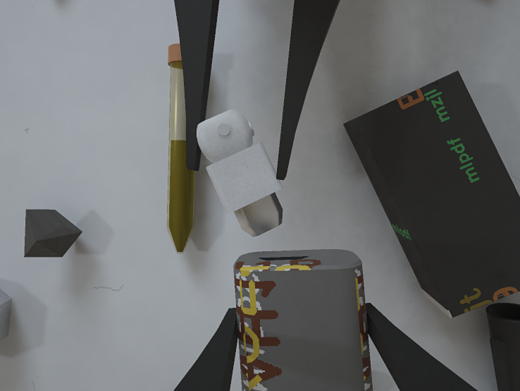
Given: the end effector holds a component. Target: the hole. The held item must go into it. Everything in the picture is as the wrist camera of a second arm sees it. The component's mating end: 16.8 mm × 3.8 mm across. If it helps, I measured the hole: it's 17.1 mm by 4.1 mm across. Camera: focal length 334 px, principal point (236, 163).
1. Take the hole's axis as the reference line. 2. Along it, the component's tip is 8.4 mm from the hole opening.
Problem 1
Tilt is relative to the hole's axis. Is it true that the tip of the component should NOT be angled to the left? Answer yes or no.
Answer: no
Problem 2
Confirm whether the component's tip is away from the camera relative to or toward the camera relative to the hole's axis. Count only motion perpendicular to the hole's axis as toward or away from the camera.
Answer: away
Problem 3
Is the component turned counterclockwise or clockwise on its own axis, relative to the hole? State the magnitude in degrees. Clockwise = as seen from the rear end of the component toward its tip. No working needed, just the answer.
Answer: 14.7 degrees counterclockwise
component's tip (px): (268, 230)
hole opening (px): (283, 258)
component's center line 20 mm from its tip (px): (244, 179)
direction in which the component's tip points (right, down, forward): [0.42, 0.91, -0.05]
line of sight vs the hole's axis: 76.3 degrees
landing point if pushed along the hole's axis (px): (269, 253)
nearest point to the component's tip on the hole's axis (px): (281, 233)
